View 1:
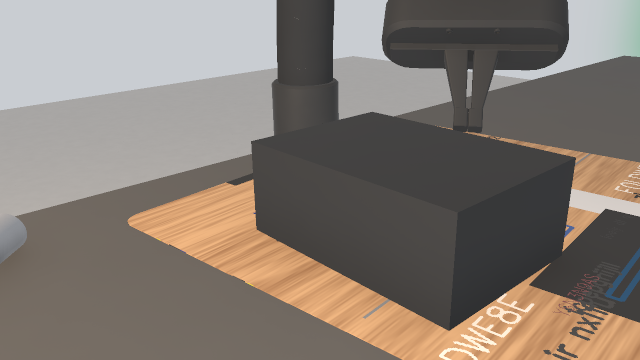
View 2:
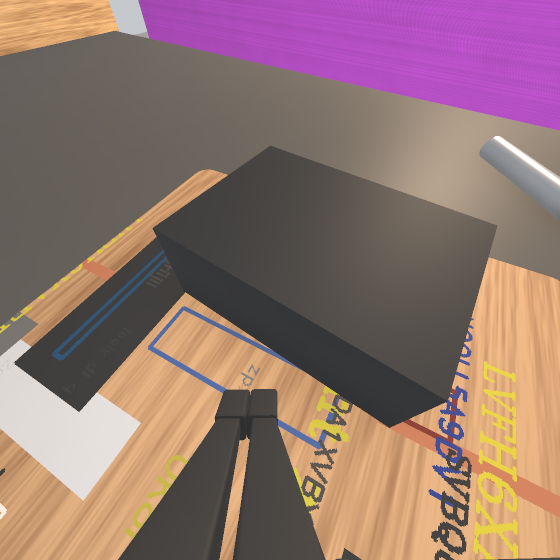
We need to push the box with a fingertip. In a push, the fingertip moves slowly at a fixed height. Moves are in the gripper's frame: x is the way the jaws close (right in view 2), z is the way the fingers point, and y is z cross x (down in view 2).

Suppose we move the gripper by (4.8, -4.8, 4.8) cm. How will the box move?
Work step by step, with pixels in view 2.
The push goes from (250, 400) to (346, 262).
In view 2, it goes mostly up.
The center of mass is at (319, 262). Projected to the push's height, it's at (324, 239).
The push's line passes right of the center of mass.
Pushing up, right of the center of mass, turns it counterclockwise.
Answer: It slides, and turns counterclockwise by about 20° (seen from above).
